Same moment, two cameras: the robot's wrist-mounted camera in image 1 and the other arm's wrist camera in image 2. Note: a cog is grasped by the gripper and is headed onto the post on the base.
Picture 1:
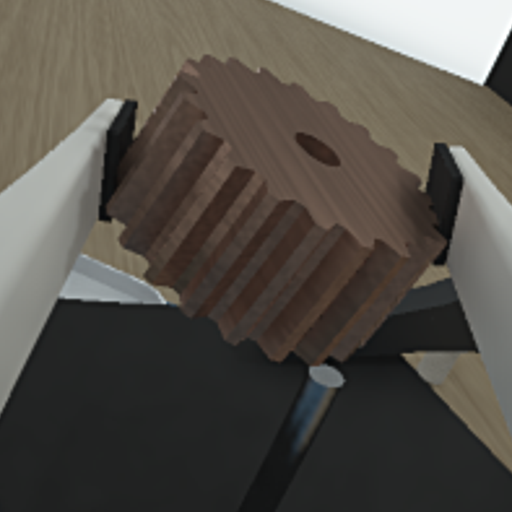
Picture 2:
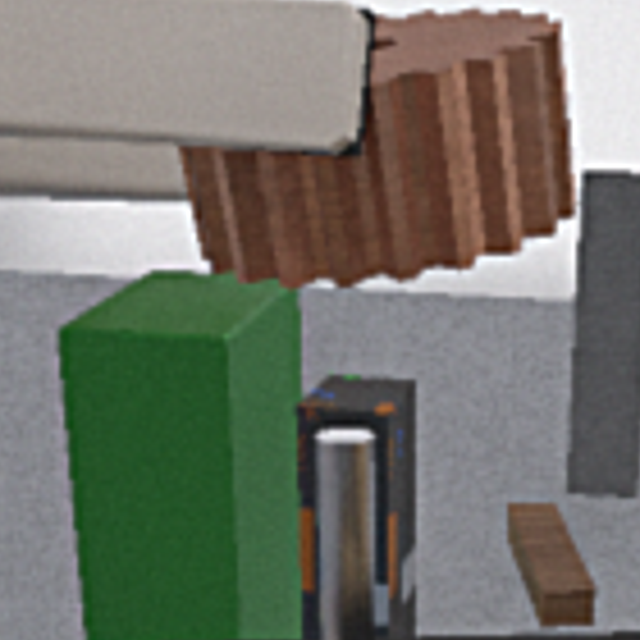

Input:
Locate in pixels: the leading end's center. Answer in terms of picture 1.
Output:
(240, 254)
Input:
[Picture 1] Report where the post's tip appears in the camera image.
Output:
(326, 375)
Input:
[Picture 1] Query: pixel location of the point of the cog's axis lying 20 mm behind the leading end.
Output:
(308, 162)
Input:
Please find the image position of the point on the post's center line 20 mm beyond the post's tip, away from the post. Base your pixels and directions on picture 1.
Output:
(368, 289)
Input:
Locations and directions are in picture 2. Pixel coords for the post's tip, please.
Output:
(345, 435)
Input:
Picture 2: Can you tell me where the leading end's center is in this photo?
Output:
(388, 226)
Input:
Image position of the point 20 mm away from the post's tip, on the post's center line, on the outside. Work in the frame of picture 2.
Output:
(342, 265)
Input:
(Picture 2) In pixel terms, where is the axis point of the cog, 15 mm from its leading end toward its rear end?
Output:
(372, 109)
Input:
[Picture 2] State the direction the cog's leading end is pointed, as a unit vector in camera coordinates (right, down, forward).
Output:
[0.12, 0.88, 0.46]
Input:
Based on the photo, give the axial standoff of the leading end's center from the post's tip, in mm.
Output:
22.3 mm
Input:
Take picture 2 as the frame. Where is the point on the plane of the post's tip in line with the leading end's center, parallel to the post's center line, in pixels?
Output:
(390, 396)
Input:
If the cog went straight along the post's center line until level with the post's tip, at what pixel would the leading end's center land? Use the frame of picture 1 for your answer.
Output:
(198, 356)
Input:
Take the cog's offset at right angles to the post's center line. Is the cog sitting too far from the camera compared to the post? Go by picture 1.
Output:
No
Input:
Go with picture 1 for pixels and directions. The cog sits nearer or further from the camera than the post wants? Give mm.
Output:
Nearer, 10.4 mm.
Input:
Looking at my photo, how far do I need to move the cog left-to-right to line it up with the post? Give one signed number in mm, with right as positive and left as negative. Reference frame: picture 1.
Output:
+21.7 mm
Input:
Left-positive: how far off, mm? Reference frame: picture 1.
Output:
21.7 mm
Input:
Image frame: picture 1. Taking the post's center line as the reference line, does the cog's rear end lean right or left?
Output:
right
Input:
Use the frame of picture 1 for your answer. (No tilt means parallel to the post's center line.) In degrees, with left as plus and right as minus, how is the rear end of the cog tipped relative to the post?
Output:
-12.7°
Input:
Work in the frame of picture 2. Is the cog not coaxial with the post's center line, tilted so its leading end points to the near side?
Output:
no
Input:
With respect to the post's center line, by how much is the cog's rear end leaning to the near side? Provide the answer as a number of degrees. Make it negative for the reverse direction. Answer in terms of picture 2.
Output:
10.2
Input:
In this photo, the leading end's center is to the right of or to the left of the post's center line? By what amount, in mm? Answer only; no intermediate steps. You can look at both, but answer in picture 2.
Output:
right, 5.7 mm
